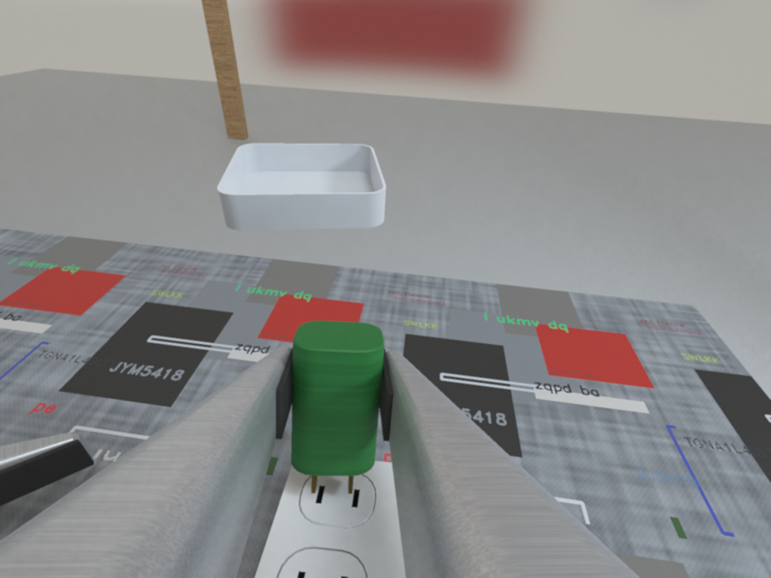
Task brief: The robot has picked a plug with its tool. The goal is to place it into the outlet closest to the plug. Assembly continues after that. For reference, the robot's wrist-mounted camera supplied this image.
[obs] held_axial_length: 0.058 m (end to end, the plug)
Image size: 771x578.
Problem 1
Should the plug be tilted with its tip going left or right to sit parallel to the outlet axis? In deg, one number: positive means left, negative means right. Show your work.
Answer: Tip at (332, 487)
50 mm back along its center line: (338, 358)
If it were straight, that would be at (333, 374)
The difference has a component of 5.2 px right
At about 3.24 px/mm, that's 5.2 / 3.24 = 1.6 mm
Its tail end leans asin(1.6 / 50) = 2° that way, so its tip points left
=> -2
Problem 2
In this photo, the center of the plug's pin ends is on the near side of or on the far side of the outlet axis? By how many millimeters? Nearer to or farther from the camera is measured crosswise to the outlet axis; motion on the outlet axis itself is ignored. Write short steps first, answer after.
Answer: Tip at (332, 487), outlet at (338, 496)
Gap along the axis ≈ 2.7 mm
Pushed straight in, it lands at (332, 492)
Its miss has a component of 3.9 px to the far side
Scale that way ≈ 2.58 px/mm
Offset = 3.9 / 2.58 = 1.5 mm
=> Far side, 1.5 mm
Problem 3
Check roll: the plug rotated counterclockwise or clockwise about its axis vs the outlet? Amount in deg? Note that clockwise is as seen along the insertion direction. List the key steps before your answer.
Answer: Across its tip, its midline runs from (312, 487) to (352, 487)
Matched to the outlet, that would run from (312, 485) to (352, 489)
So it's rolled about 7° counterclockwise
=> Counterclockwise, 7°
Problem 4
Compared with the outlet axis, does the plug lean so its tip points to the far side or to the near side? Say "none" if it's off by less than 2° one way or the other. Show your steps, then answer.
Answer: Tip at (332, 487)
50 mm back along its center line: (338, 358)
If it were straight, that would be at (333, 374)
The difference has a component of 19.1 px to the far side
At about 2.0 px/mm, that's 19.1 / 2.0 = 9.6 mm
Its tail end leans asin(9.6 / 50) = 11° that way, so its tip points to the near side
=> Near side
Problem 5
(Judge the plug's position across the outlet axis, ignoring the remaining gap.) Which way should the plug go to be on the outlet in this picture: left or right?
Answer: right
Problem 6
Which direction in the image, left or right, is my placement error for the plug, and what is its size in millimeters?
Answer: Left, 2.1 mm
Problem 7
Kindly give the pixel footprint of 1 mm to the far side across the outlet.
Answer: 2.6
